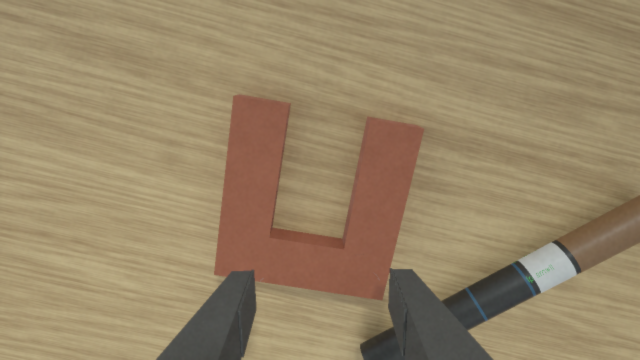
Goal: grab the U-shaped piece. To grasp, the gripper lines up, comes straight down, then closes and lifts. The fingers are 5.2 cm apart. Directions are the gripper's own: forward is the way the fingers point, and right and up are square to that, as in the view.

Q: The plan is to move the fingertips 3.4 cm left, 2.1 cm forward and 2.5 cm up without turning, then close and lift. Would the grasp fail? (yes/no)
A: no
